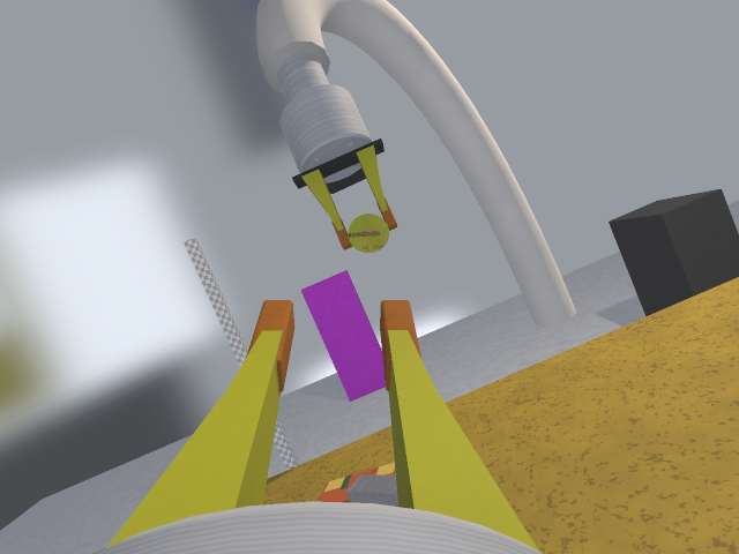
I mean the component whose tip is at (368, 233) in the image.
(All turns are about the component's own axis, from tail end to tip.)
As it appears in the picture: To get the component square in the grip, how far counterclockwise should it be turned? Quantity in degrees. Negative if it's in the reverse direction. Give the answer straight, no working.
20
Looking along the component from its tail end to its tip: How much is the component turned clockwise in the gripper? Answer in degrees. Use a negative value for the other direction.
-20
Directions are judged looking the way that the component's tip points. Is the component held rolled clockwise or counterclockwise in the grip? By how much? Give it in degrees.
Counterclockwise, 20°
